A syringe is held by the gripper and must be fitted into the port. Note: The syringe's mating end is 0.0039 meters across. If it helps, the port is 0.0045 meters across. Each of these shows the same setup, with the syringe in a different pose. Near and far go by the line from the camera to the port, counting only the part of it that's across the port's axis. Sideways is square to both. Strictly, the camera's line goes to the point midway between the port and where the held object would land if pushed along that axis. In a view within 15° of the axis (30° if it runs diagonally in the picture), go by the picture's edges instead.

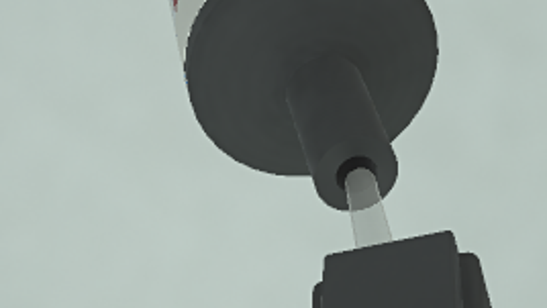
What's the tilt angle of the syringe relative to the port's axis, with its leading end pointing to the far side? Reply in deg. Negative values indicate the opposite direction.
3
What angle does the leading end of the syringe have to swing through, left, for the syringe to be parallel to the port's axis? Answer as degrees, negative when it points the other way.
5

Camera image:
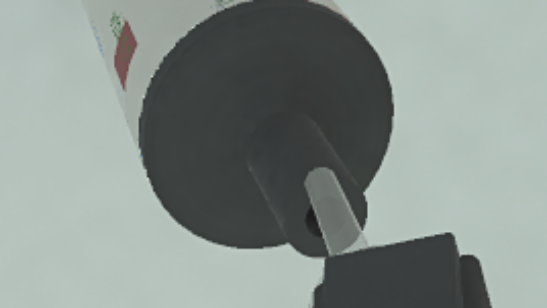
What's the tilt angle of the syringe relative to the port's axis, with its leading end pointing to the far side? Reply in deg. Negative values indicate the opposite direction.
-5
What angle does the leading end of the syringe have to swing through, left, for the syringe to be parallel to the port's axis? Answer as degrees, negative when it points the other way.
6

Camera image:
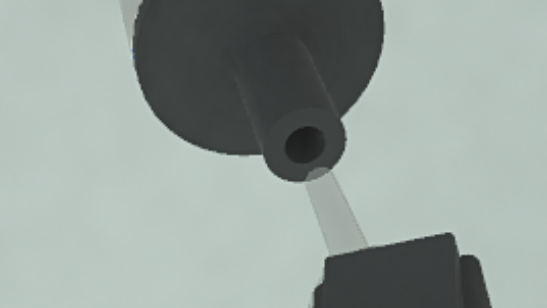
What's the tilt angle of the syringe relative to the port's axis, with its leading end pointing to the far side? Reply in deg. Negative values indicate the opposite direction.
0
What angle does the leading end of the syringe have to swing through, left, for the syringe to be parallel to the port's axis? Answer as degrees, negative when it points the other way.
0

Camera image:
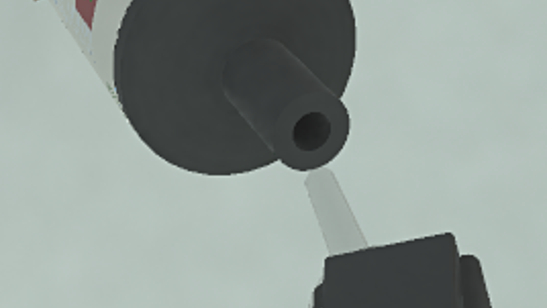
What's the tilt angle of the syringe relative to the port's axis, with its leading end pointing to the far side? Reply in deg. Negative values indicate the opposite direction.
0
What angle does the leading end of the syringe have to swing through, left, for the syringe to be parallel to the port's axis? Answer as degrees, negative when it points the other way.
11

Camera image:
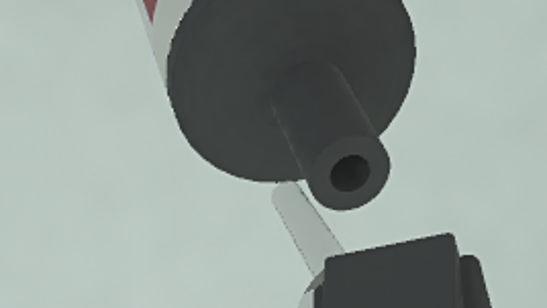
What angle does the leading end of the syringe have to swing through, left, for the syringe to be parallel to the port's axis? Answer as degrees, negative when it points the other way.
-5

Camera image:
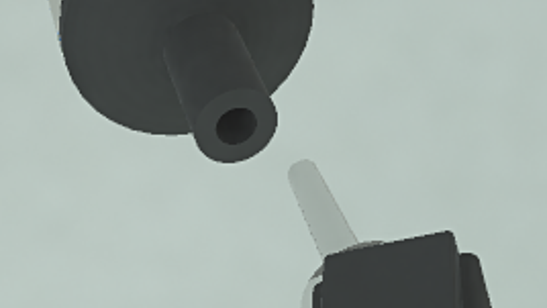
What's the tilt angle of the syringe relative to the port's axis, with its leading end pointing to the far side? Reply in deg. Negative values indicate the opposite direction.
0
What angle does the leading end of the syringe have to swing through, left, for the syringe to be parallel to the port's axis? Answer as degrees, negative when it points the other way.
0

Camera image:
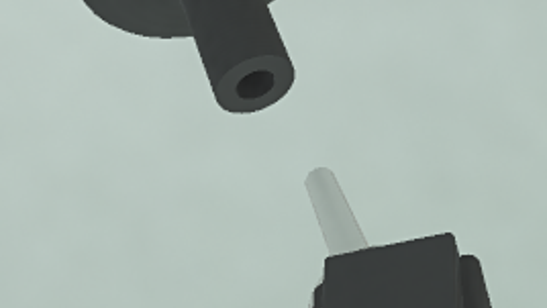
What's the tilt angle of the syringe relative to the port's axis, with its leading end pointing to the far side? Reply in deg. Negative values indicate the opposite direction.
20
